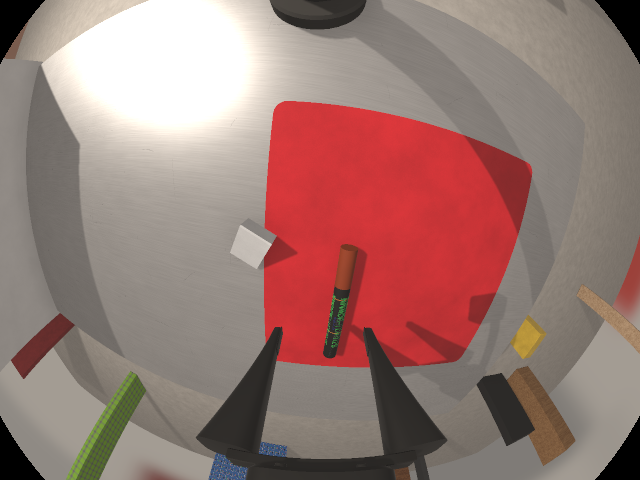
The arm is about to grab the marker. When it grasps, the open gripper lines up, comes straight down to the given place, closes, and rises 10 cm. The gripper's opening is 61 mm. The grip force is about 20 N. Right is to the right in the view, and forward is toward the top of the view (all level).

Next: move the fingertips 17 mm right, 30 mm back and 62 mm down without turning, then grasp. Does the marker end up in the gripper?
Yes.

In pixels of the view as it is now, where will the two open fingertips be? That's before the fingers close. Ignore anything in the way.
(310, 311) and (368, 310)

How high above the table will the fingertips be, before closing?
7 mm
